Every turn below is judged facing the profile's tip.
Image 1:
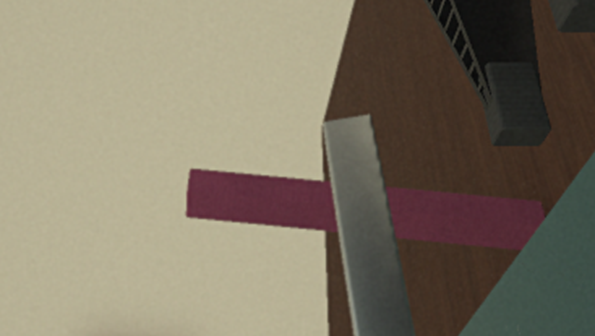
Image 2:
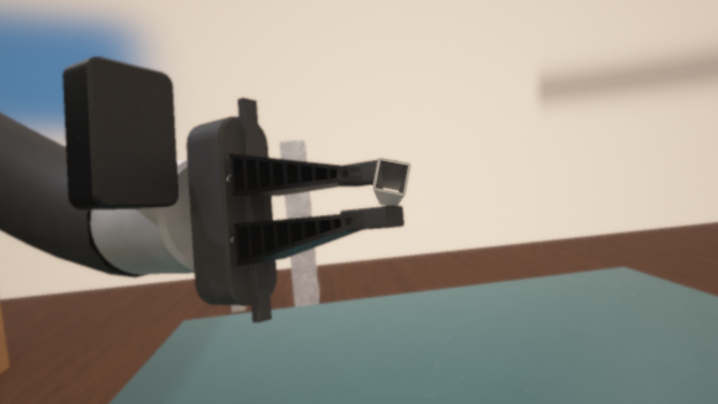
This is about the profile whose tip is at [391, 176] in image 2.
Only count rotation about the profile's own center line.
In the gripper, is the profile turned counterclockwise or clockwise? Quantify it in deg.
Clockwise, 15°

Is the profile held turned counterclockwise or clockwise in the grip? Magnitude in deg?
Clockwise, 15°
